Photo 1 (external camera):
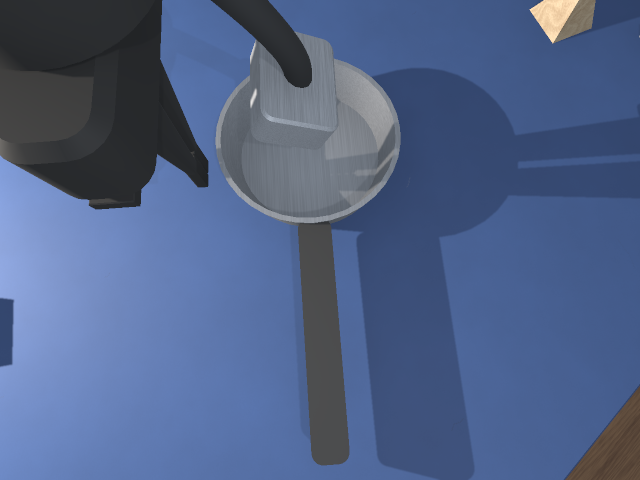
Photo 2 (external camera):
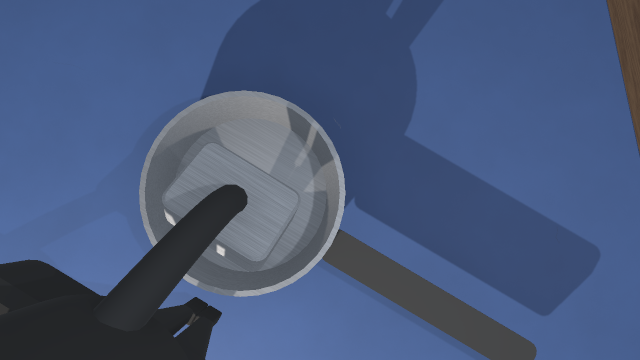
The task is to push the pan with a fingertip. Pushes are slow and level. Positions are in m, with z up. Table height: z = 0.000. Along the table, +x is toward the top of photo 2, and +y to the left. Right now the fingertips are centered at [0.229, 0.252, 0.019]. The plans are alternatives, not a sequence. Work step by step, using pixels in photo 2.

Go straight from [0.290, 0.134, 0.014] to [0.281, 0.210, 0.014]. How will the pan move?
Center of mass: [266, 204]
Path: [386, 214] to [272, 227]
Looking along the push, its line passes 0.016 m left of the center of mass.
Pushing on the left turns it clockwise.
Answer: It slides, and turns clockwise by about 15° (seen from above).

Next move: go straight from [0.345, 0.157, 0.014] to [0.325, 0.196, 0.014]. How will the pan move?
Center of mass: [266, 204]
Path: [351, 133] to [294, 162]
Looking along the push, its line passes 0.016 m right of the center of mass.
Pushing on the right turns it counterclockwise.
Answer: It slides, and turns counterclockwise by about 15° (seen from above).

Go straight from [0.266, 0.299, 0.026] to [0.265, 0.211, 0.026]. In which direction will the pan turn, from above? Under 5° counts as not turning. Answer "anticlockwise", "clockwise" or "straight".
Center of mass: [266, 204]
Path: [130, 252] to [269, 253]
Looking along the push, its line passes 0.032 m right of the center of mass.
Pushing on the right turns it counterclockwise.
Answer: anticlockwise

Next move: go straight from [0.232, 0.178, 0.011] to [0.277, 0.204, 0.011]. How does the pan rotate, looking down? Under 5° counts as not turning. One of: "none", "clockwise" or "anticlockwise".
Center of mass: [266, 204]
Path: [321, 302] to [282, 234]
The line of the push goes through the center of mass.
That leaves almost no lever to turn it.
Answer: none

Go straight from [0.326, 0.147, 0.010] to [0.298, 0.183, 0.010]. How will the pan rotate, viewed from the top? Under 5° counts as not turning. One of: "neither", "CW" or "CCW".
Center of mass: [266, 204]
Path: [367, 161] to [313, 202]
Looking along the push, its line passes 0.018 m left of the center of mass.
Pushing on the left turns it clockwise.
Answer: CW

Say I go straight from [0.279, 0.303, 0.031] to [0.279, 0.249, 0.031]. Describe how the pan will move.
Center of mass: [266, 204]
Path: [120, 232] to [207, 231]
Looking along the push, its line passes 0.017 m right of the center of mass.
Pushing on the right turns it counterclockwise.
Answer: It slides, and turns counterclockwise by about 10° (seen from above).

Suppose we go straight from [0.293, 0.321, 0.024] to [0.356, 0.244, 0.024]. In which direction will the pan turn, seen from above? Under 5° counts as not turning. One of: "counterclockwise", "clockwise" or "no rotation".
Center of mass: [266, 204]
Path: [98, 210] to [219, 112]
Looking along the push, its line passes 0.064 m left of the center of mass.
Pushing on the left turns it clockwise.
Answer: clockwise

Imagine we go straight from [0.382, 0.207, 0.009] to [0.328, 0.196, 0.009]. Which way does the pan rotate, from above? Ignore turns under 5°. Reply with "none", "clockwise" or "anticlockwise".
Center of mass: [266, 204]
Path: [279, 80] to [294, 158]
Looking along the push, its line passes 0.024 m left of the center of mass.
Pushing on the left turns it clockwise.
Answer: clockwise
